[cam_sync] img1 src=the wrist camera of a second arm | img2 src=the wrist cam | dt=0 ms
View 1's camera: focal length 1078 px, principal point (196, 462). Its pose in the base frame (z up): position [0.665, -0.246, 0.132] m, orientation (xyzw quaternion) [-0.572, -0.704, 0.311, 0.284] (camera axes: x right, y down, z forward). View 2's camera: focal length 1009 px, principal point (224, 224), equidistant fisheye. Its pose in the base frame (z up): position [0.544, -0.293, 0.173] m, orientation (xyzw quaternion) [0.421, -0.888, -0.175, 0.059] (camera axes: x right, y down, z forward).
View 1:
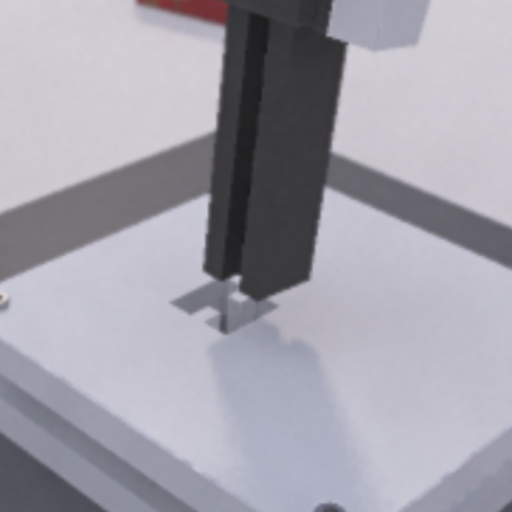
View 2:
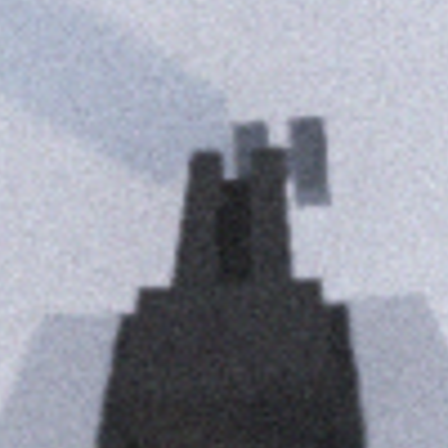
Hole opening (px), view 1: (224, 304)
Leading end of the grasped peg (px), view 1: (256, 277)
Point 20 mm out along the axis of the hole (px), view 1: (232, 195)
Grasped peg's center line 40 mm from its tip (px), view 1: (288, 23)
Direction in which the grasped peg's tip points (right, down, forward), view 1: [-0.08, 0.79, 0.60]
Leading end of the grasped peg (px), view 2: (240, 189)
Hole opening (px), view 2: (281, 164)
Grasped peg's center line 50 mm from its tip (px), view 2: (234, 397)
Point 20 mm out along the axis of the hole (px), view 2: (282, 213)
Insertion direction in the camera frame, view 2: [0.04, -0.36, 0.93]
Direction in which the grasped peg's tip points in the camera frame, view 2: [0.02, -0.42, 0.91]
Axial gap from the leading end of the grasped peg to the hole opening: 7.5 mm
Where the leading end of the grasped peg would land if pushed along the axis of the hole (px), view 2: (241, 172)
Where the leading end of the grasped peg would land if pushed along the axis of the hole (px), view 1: (252, 316)

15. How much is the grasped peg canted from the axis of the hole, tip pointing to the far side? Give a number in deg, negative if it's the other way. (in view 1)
-3

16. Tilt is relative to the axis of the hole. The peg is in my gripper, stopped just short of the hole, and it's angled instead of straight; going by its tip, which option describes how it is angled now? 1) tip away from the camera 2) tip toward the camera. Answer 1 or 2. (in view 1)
2

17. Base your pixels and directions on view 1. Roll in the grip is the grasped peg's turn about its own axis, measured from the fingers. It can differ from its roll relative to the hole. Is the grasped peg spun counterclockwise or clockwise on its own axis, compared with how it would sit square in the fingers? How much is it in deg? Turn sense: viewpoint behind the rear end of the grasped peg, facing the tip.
0°

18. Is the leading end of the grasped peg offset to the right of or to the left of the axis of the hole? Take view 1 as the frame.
Right

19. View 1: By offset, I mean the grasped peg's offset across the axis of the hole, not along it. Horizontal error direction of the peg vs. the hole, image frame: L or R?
R

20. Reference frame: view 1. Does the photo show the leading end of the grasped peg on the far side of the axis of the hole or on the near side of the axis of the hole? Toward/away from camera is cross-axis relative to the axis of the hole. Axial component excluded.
Near side

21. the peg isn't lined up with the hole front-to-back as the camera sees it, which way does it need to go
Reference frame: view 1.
back, away from the camera

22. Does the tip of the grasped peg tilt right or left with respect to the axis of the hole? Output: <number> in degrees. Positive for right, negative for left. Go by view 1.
-2

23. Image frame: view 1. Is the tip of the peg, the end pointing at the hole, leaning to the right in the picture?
No
